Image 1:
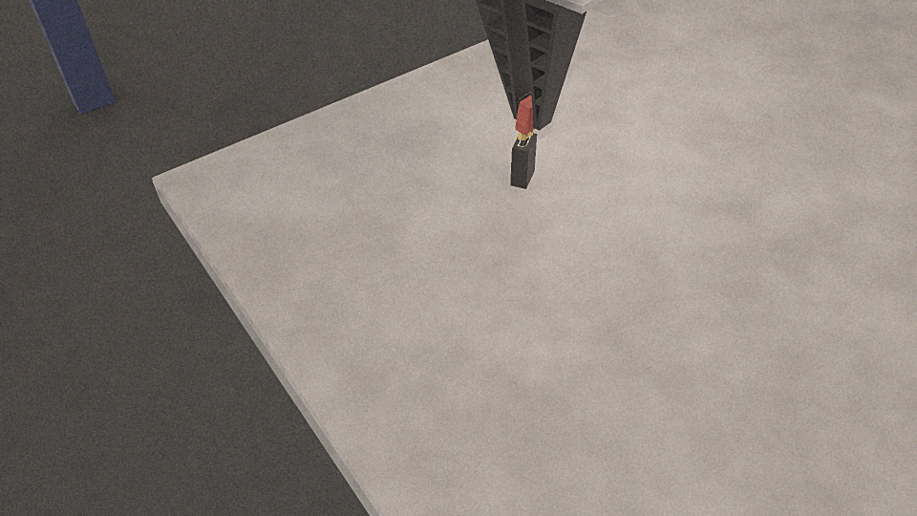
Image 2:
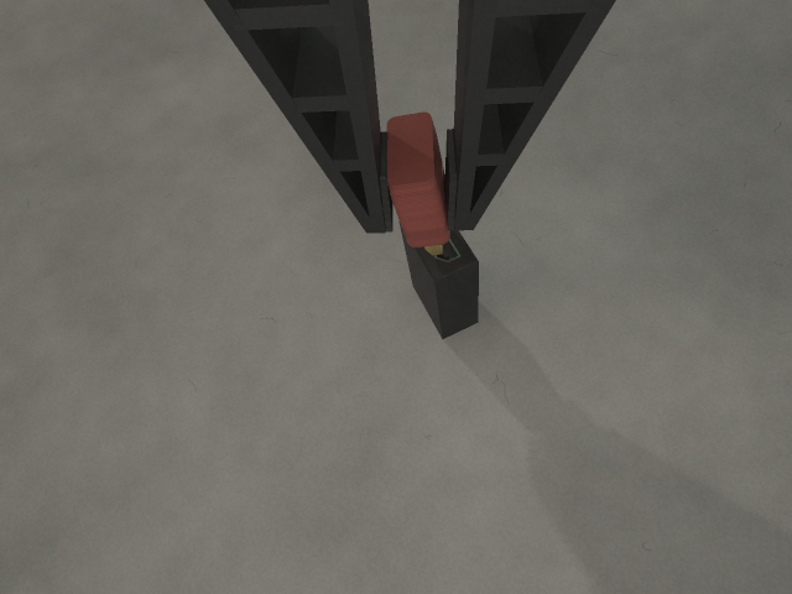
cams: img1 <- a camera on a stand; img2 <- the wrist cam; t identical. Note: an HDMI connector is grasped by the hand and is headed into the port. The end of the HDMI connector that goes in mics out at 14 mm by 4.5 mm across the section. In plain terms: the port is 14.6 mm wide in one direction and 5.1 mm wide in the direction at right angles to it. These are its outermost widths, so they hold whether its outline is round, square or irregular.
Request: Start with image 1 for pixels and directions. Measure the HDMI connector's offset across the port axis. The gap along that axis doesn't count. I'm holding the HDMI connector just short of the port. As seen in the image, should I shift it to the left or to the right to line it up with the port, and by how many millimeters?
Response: To the left, 1.0 mm
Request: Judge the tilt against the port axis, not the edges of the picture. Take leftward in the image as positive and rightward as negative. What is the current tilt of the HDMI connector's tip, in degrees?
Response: 5°
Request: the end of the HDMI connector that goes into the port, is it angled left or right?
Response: left
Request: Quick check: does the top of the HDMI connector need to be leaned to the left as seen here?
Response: Yes.
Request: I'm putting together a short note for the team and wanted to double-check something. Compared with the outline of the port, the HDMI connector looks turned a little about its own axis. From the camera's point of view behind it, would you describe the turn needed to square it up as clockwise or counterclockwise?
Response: Counterclockwise
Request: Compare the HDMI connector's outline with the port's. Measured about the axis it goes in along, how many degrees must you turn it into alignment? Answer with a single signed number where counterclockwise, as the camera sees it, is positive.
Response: +24 degrees
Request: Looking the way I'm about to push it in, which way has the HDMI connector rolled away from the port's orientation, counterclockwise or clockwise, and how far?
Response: Clockwise, 24°.
